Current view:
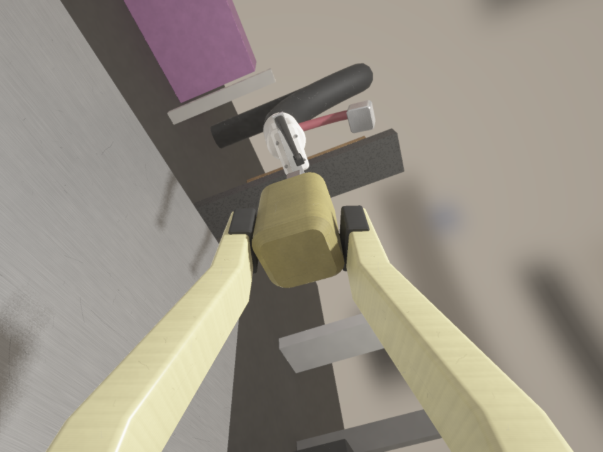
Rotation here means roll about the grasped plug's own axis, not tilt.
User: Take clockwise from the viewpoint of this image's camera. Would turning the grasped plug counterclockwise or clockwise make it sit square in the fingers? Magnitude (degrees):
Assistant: 19 degrees clockwise
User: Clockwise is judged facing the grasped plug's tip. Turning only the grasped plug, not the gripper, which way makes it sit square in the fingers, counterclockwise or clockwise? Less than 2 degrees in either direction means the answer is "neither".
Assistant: Counterclockwise
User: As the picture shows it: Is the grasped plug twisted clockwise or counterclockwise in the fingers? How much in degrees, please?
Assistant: 19 degrees counterclockwise
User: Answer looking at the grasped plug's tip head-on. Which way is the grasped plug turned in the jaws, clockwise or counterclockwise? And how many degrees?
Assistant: 19 degrees clockwise
